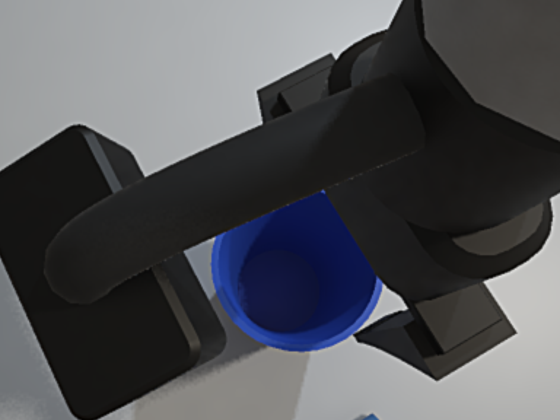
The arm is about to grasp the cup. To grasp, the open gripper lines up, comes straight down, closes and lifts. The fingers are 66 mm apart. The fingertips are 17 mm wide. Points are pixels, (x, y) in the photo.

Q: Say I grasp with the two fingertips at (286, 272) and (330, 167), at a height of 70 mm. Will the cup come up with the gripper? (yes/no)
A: yes
